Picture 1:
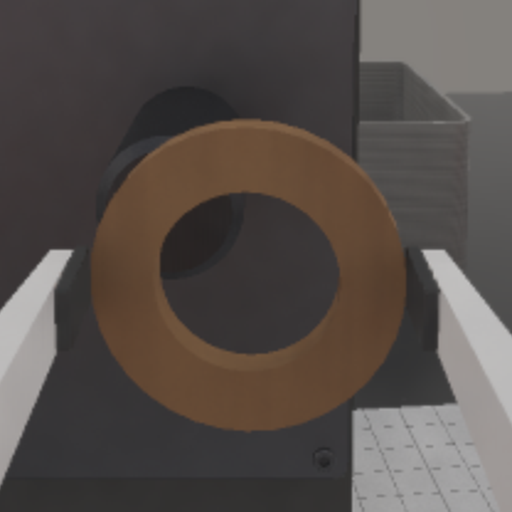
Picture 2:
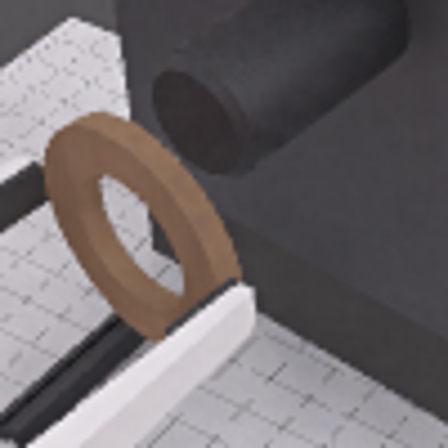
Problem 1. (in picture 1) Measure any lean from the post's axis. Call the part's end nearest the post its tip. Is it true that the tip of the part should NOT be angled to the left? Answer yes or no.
no
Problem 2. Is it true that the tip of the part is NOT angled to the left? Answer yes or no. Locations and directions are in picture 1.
yes
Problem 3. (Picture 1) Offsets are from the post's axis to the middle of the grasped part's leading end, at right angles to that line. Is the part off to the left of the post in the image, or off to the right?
It's off to the right.
